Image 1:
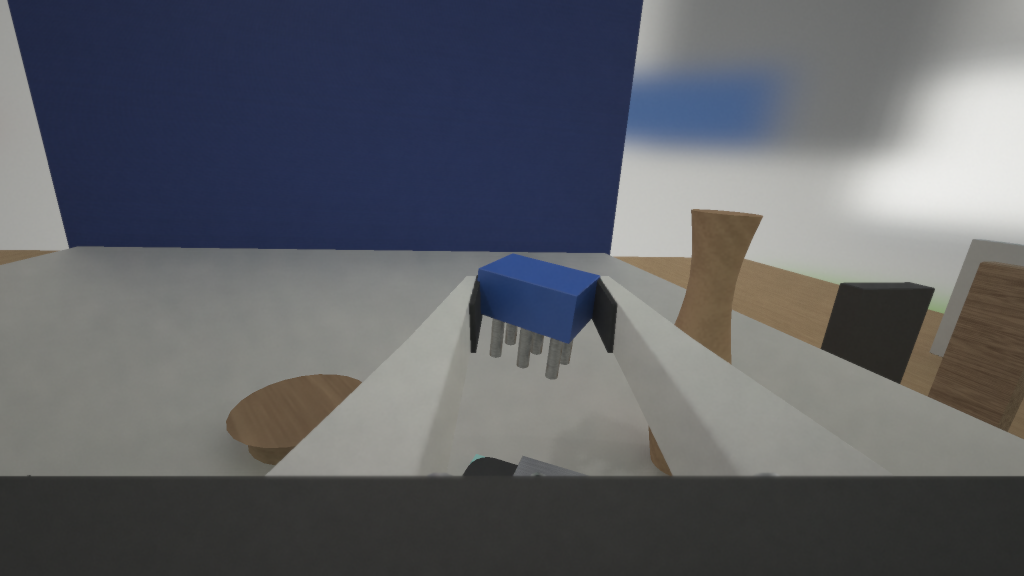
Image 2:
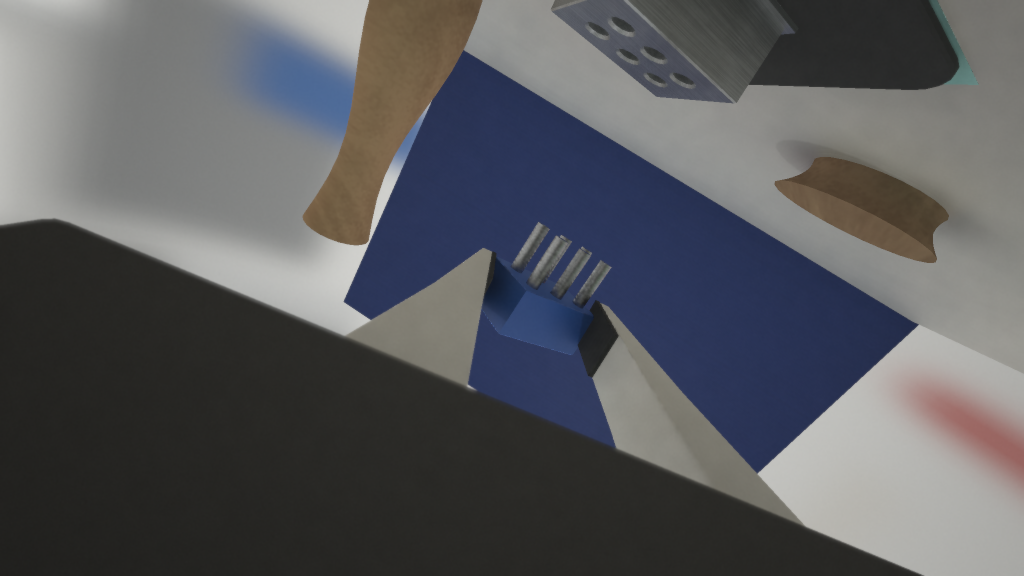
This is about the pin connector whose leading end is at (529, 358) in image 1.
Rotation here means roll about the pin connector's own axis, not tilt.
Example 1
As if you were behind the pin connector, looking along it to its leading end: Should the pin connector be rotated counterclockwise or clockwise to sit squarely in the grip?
counterclockwise
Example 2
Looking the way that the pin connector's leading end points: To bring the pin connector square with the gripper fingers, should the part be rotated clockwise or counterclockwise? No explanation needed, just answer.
counterclockwise
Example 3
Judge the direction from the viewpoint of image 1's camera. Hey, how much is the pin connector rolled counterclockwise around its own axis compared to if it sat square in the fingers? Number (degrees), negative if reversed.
-29
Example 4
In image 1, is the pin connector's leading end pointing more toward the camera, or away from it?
away
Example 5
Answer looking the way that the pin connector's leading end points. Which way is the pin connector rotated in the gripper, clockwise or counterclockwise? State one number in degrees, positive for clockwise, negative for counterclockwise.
+29
